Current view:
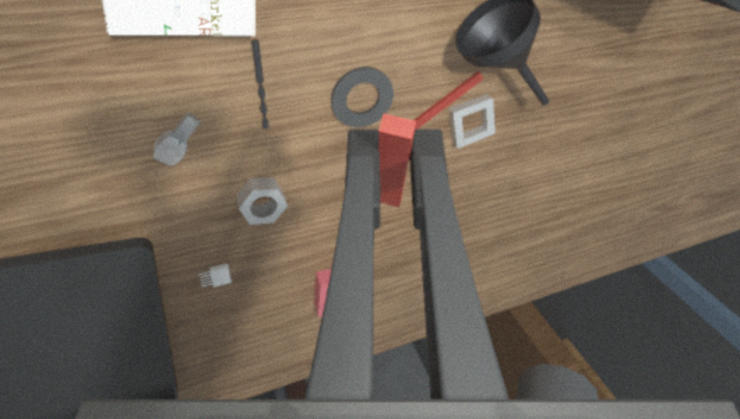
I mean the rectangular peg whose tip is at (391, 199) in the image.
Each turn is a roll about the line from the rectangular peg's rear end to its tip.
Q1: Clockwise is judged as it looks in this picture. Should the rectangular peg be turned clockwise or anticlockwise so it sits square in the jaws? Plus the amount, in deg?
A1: anticlockwise, 14.5 degrees
